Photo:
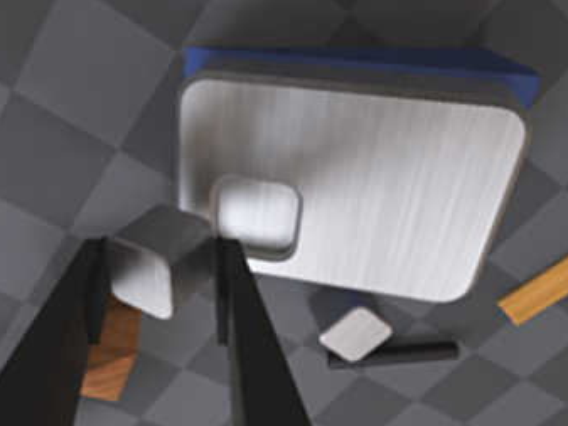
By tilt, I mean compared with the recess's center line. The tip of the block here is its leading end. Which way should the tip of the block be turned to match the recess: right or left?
Left

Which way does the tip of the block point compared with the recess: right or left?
Right

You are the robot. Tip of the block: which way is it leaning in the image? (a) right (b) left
a

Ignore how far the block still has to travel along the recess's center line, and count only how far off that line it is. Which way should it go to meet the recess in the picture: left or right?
Right

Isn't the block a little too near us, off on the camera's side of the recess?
No

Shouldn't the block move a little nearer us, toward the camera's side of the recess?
Yes

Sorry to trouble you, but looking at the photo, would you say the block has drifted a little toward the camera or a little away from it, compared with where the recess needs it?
away

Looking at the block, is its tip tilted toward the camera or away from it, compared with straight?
toward

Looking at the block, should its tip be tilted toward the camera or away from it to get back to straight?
away
